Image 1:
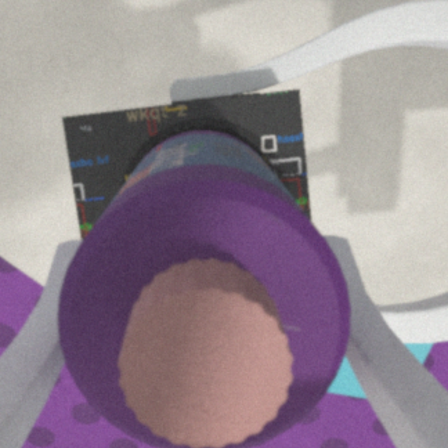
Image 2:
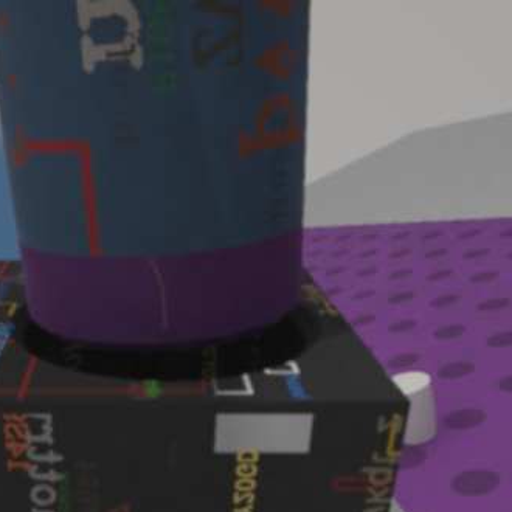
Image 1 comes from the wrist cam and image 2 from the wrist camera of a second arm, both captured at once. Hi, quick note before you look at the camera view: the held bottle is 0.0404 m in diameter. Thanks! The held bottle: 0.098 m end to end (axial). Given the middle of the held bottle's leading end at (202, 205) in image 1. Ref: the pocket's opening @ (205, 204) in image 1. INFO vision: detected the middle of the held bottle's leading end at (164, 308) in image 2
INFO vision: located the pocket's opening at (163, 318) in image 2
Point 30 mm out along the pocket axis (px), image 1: (205, 220)
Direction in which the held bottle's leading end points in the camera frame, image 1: [-0.03, -0.24, 0.97]
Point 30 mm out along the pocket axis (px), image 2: (167, 101)
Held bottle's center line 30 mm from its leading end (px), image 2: (151, 90)
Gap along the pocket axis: 1.5 mm
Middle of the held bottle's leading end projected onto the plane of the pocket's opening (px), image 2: (164, 317)
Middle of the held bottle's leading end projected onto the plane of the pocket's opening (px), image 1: (202, 204)
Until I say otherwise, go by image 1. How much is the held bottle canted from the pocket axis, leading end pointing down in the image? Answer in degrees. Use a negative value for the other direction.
-4
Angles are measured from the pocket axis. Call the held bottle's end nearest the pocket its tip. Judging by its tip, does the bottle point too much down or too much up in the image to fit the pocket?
up
